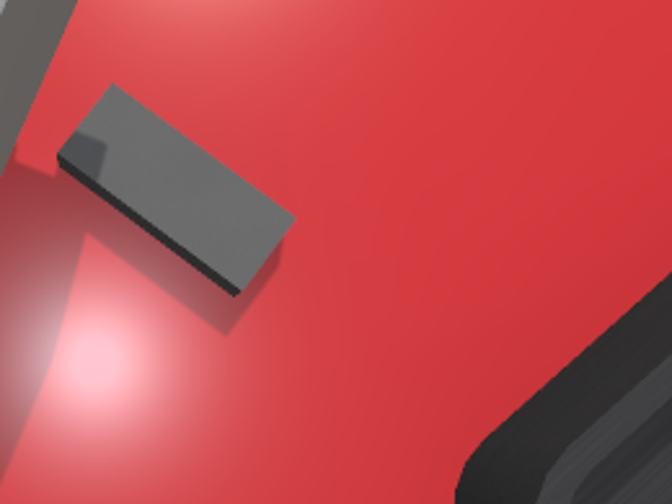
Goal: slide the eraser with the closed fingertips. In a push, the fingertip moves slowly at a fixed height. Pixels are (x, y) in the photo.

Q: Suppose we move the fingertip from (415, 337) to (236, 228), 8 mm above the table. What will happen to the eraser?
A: It slides along with almost no turn.
